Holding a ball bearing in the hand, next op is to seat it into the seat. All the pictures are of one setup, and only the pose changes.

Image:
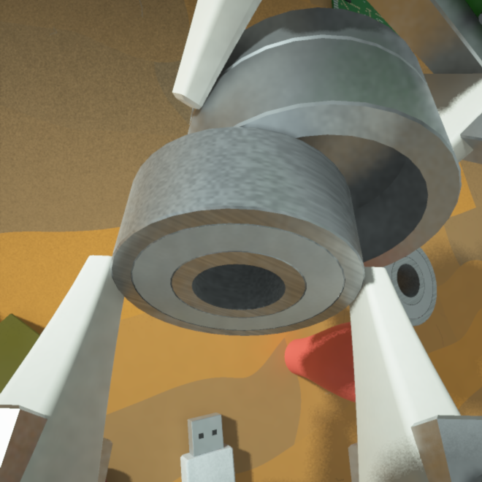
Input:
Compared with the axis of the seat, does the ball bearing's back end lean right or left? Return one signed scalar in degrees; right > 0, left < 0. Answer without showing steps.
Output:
0.4
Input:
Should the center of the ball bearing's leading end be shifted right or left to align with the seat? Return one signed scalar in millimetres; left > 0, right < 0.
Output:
-16

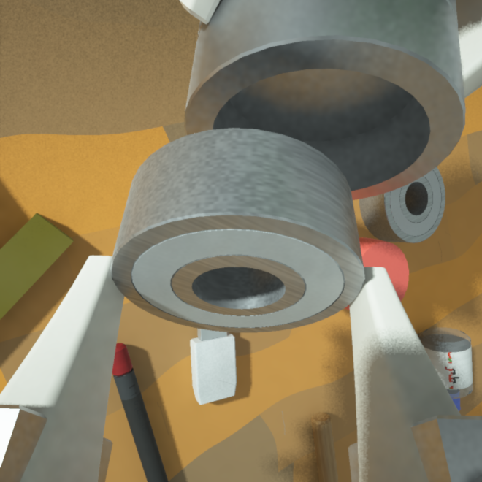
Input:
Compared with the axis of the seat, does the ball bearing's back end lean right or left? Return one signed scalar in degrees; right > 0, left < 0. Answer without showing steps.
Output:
4.4
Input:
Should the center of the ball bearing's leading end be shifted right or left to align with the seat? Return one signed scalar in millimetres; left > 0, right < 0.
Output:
-15

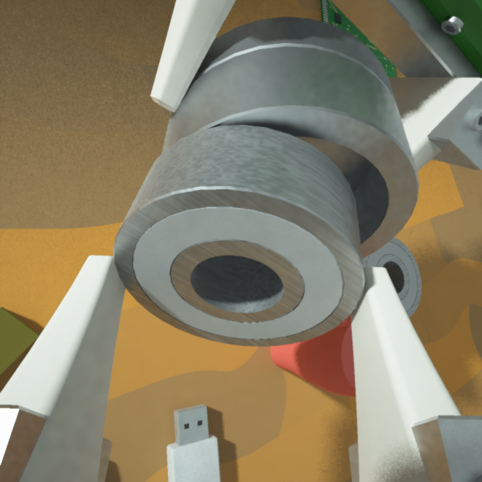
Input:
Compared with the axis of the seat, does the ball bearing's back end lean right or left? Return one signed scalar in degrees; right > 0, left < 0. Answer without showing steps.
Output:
-5.3
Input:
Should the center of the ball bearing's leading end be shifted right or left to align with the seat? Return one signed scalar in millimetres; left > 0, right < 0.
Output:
-8

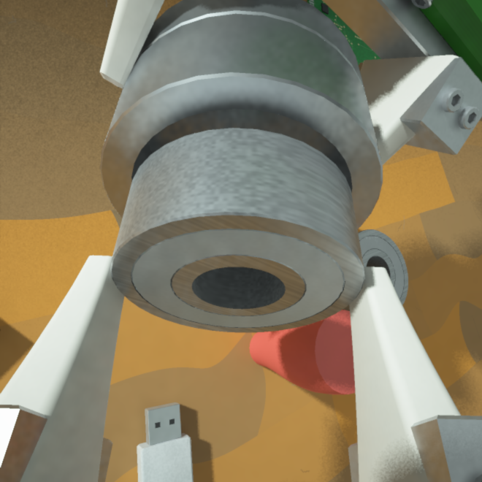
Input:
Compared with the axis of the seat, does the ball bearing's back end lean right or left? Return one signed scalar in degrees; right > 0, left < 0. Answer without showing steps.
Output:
0.0
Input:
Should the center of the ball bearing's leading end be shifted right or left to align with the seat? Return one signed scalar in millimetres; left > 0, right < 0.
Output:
0

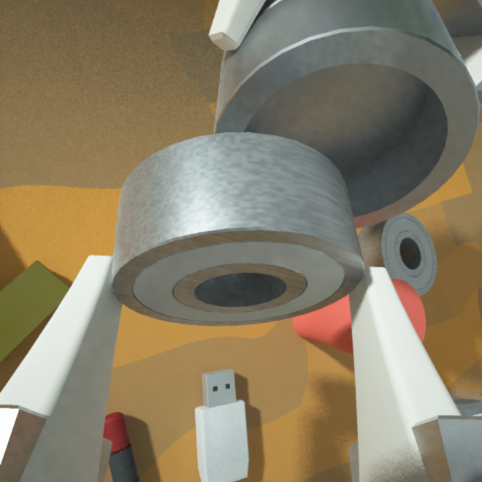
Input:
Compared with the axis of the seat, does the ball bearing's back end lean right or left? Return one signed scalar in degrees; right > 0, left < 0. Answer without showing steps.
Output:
4.7
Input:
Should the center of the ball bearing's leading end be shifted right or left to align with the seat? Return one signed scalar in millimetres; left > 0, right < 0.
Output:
-24

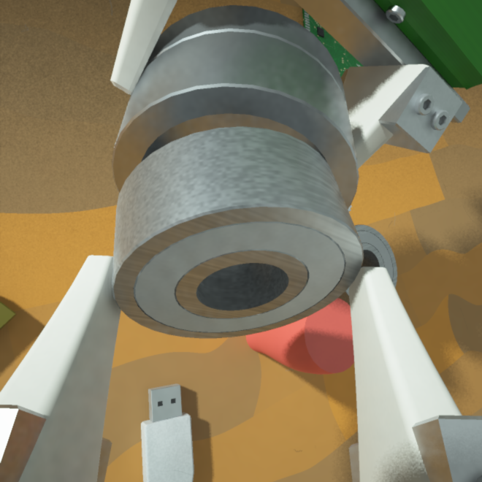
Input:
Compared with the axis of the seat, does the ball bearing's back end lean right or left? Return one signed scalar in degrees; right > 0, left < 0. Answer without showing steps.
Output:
10.2
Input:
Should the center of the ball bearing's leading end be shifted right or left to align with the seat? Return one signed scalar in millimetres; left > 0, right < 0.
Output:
-1

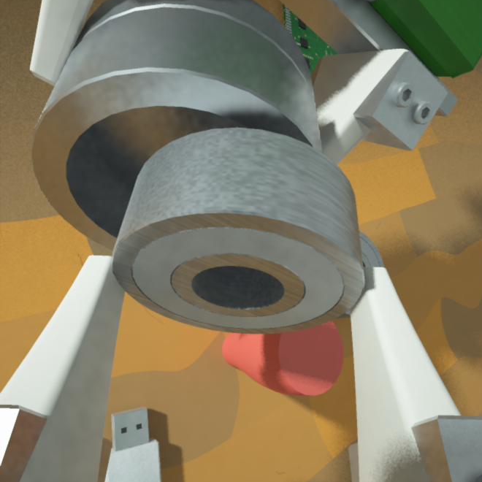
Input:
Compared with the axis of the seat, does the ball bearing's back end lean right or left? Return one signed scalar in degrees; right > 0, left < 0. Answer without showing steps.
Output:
-4.0
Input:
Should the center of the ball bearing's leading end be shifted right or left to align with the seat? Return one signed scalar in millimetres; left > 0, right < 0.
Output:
13
